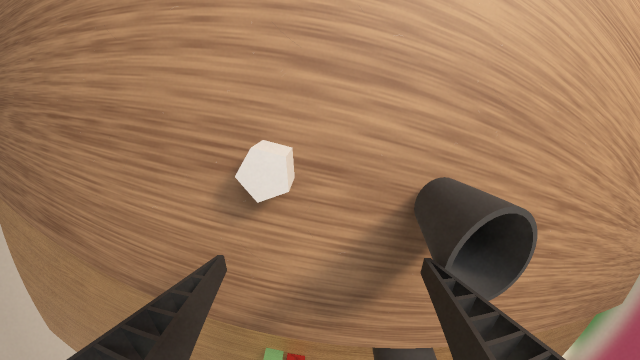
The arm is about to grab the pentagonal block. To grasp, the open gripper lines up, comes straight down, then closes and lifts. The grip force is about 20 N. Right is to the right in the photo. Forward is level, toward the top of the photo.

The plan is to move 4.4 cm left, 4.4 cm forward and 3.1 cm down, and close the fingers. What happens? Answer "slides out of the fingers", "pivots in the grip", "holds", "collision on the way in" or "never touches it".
never touches it

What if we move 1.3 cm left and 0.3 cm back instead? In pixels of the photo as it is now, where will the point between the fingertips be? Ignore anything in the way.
(297, 273)

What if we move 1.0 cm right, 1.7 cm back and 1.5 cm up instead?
(344, 314)

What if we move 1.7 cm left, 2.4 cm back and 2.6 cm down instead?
(296, 273)

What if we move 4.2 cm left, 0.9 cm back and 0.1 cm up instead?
(242, 279)

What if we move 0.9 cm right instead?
(343, 268)

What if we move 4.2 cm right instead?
(407, 266)

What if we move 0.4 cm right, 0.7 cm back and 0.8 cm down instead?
(332, 270)

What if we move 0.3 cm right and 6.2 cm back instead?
(327, 342)
